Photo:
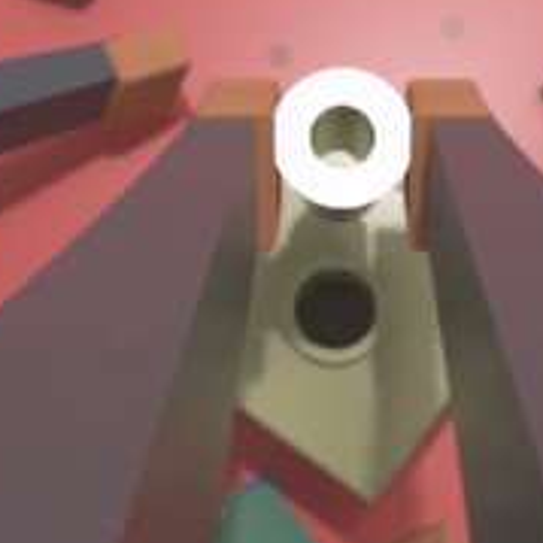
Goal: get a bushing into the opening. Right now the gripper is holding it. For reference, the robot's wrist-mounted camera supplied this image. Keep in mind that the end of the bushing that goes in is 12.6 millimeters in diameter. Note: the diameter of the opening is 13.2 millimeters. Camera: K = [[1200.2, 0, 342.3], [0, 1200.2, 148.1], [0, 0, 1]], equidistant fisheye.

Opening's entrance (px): [335, 309]
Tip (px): [339, 180]
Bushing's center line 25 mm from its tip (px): [342, 144]
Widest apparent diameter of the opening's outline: 83 px
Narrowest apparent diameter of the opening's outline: 82 px
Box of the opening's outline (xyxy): [293, 267, 376, 350]
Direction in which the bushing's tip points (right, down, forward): [-0.01, 0.21, 0.98]
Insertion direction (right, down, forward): [0.00, 0.21, 0.98]
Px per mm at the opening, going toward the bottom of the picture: 6.3

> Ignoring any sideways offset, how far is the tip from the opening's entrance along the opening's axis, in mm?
Hard to tell when looking along the axis: about 14 to 34 mm. A side view would settle it.
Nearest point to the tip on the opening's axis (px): [334, 299]
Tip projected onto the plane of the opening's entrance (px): [339, 201]

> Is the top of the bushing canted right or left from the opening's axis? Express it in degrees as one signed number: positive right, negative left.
+1

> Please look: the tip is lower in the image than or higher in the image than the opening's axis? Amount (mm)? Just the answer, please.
Higher, 17 mm

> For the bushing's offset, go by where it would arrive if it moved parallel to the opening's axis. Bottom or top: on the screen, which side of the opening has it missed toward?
top
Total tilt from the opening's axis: 1°
